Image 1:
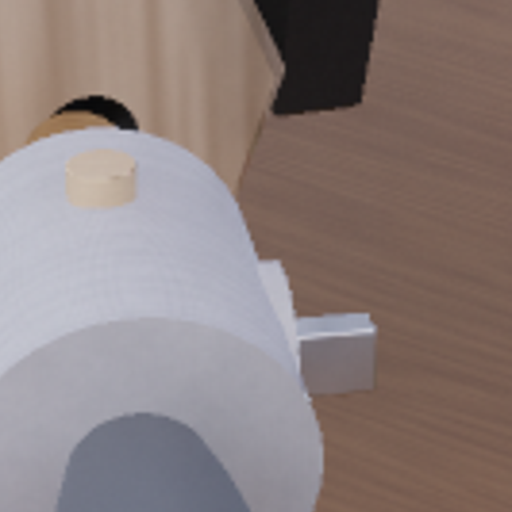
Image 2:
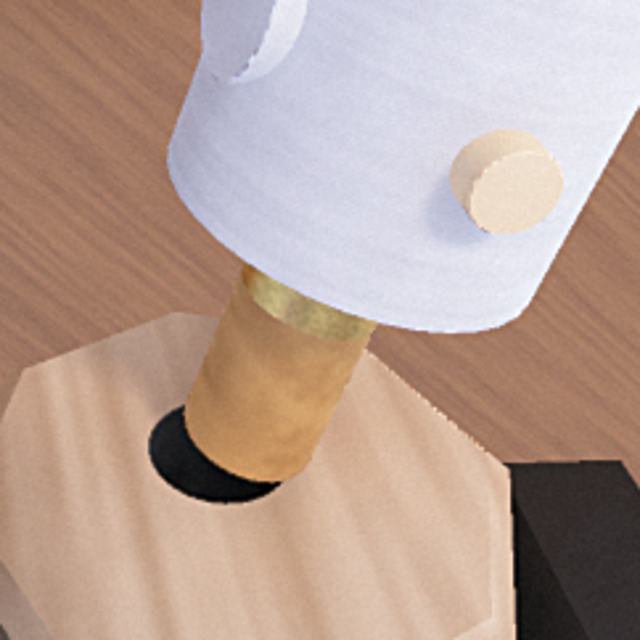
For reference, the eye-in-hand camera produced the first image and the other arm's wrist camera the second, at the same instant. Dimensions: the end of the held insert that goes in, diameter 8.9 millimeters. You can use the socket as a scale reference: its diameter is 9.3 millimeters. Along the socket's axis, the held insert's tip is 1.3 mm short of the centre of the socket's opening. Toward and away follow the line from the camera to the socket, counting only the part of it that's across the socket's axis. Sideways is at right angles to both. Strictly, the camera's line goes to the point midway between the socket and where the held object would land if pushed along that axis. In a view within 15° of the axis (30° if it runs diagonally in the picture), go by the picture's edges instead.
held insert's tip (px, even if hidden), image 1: x=73, y=157
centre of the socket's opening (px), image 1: x=87, y=148
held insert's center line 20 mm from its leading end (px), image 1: x=97, y=275
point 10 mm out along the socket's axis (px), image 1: x=132, y=197
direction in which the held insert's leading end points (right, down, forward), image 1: [-0.01, -0.44, 0.90]
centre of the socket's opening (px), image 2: x=219, y=450
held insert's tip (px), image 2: x=245, y=434
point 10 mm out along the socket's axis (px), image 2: x=229, y=334
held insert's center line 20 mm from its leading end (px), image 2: x=357, y=188
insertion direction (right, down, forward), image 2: [0.01, 0.86, 0.51]
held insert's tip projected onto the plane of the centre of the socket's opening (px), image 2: x=244, y=448
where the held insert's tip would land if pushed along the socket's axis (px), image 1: x=68, y=151
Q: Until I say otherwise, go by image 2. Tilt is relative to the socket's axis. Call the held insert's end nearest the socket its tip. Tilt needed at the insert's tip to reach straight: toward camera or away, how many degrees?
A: Away, 5°
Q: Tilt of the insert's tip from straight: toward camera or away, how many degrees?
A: Toward, 5°
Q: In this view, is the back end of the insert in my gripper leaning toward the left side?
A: No
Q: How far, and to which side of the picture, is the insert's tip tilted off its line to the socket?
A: 15° to the left
